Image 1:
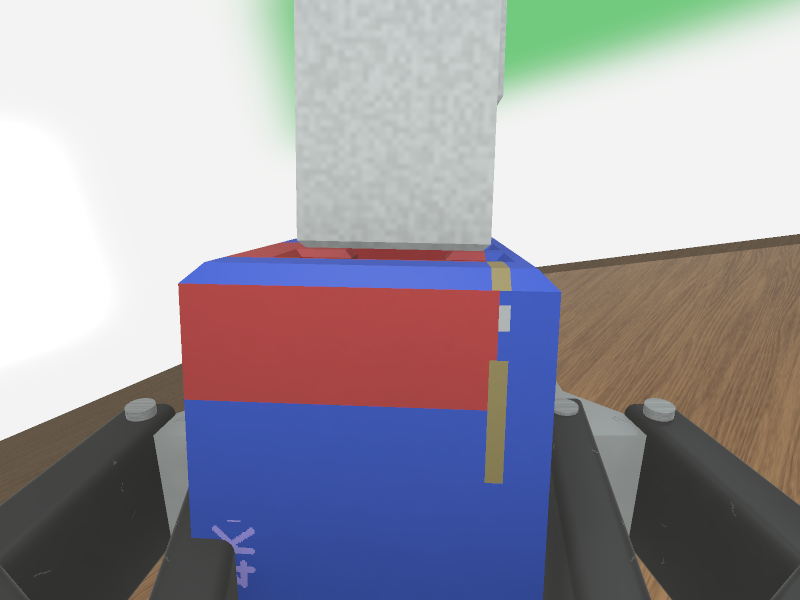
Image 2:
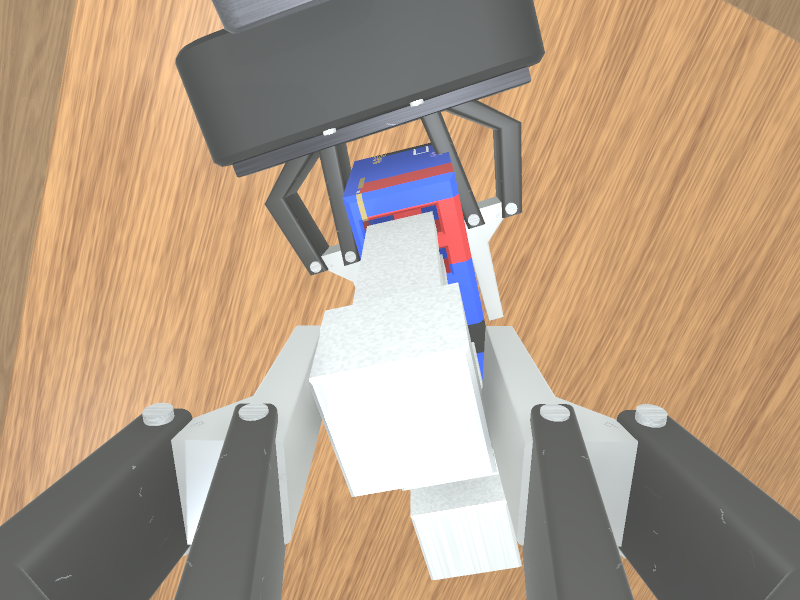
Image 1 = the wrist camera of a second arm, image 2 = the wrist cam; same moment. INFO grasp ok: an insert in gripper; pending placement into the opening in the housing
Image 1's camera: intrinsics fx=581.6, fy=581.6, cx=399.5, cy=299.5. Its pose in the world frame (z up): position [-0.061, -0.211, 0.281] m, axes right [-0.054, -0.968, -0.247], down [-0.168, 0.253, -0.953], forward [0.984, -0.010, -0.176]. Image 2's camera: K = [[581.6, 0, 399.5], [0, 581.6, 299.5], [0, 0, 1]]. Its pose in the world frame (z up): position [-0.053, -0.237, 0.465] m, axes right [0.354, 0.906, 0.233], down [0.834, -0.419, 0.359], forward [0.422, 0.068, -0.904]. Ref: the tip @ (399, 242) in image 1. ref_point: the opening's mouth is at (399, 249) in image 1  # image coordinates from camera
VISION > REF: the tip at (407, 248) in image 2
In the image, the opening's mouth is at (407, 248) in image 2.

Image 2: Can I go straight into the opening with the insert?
Yes. It's lined up and straight, so push it straight in.
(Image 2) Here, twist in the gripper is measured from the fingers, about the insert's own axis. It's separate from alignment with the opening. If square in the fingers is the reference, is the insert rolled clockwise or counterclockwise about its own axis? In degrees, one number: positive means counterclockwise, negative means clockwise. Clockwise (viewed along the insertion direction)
14
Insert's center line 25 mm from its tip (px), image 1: (402, 50)
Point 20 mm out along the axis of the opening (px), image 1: (401, 99)
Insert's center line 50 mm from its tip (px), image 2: (406, 316)
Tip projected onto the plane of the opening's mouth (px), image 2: (407, 247)
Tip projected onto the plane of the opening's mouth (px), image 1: (399, 249)
